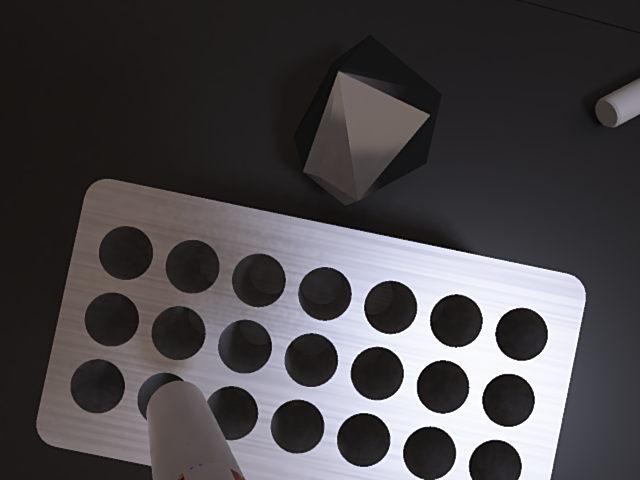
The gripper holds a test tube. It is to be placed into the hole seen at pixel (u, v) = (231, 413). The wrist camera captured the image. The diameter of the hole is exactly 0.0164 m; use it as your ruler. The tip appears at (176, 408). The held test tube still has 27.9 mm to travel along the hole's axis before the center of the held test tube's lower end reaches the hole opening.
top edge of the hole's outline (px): (231, 386)
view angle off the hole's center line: 20°
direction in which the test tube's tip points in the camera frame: [-0.36, 0.01, 0.93]
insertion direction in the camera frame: [-0.02, 0.01, 1.00]
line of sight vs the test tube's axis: 18°
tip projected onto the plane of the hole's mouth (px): (201, 378)
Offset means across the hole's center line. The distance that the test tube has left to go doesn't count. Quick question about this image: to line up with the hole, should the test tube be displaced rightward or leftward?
It should be displaced rightward.
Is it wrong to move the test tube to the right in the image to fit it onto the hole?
No
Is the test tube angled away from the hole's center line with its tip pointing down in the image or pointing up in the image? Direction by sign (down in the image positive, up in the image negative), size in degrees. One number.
0
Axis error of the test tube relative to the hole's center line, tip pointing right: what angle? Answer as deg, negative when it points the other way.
-20
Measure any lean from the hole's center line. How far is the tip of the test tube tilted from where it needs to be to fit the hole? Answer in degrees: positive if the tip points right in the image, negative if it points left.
-20°
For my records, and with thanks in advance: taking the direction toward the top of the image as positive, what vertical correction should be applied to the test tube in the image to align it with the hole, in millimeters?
-11 mm
